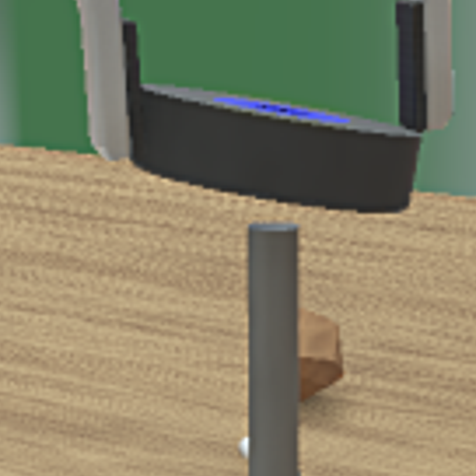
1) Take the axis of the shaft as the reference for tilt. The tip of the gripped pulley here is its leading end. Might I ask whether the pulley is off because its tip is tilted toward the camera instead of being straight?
Yes

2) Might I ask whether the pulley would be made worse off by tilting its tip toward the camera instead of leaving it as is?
Yes

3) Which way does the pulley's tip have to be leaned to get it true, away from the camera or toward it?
Away

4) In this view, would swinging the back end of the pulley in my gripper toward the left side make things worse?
No

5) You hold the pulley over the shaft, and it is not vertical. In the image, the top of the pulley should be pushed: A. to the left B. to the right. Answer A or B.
A
